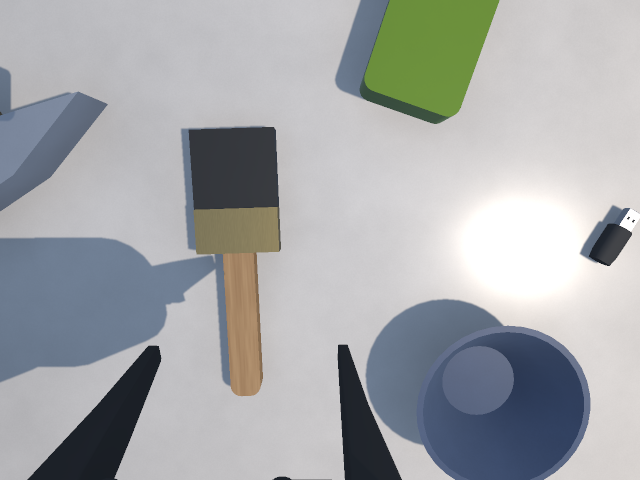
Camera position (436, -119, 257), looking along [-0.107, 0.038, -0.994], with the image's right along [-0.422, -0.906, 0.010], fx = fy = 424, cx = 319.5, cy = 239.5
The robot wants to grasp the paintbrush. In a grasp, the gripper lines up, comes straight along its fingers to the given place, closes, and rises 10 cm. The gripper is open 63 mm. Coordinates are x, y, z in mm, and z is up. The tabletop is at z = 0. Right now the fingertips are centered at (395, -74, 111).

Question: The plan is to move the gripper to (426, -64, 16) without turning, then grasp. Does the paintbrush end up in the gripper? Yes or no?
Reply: No

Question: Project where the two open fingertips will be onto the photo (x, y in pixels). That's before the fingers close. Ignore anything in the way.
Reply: (179, 249) and (290, 249)

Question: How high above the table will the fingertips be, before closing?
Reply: 16 mm
